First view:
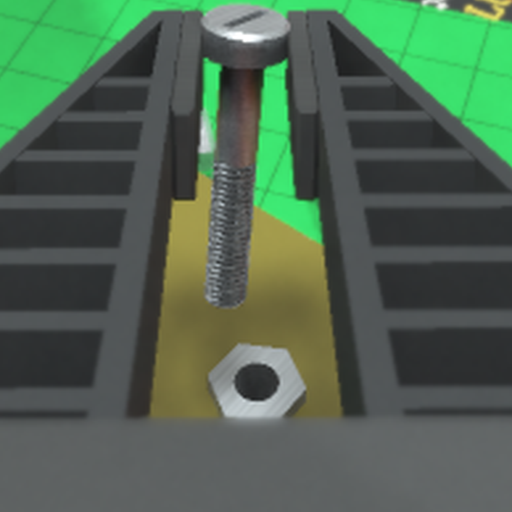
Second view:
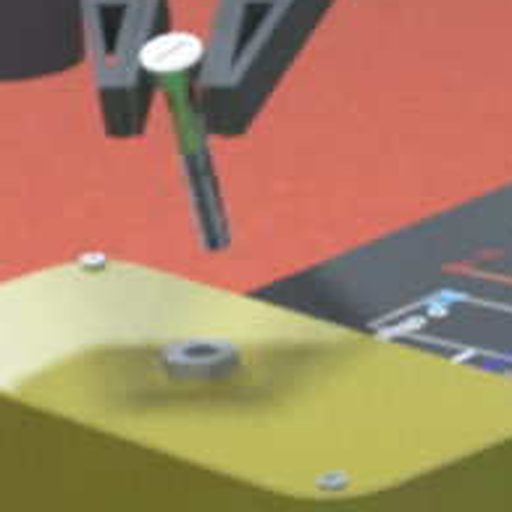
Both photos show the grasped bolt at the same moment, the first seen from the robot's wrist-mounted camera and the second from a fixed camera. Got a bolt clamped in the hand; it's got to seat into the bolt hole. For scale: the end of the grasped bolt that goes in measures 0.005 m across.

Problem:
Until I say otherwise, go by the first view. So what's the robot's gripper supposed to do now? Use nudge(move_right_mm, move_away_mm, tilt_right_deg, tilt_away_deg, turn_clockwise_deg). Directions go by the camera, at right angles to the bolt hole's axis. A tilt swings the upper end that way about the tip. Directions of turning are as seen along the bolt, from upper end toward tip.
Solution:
nudge(3.8, 0.1, -4, -18, 0)
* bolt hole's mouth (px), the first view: (256, 382)
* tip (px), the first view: (225, 297)
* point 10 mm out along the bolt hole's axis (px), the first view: (257, 334)
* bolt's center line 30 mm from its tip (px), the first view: (242, 63)
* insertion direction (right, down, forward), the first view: [-0.01, 0.75, 0.66]
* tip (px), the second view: (216, 244)
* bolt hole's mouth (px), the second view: (200, 350)
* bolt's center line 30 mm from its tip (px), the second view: (177, 81)
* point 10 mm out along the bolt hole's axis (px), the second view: (195, 289)
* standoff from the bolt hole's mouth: 17.2 mm
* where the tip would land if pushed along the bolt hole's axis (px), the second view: (225, 350)
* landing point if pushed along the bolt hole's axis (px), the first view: (226, 382)
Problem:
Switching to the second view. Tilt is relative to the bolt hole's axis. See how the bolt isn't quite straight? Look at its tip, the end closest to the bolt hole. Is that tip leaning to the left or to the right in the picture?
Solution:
Right
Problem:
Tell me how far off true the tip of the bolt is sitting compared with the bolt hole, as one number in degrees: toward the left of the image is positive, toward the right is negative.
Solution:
-7.5°
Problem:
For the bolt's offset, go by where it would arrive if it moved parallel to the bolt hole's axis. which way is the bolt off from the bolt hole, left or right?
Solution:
right
